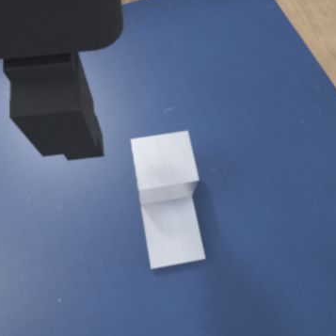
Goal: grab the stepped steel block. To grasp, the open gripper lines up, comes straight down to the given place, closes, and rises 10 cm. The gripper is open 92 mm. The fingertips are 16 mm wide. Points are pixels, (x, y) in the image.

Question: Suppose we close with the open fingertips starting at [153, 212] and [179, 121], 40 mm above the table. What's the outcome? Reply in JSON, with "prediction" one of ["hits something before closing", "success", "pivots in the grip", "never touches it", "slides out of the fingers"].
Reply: {"prediction": "pivots in the grip"}
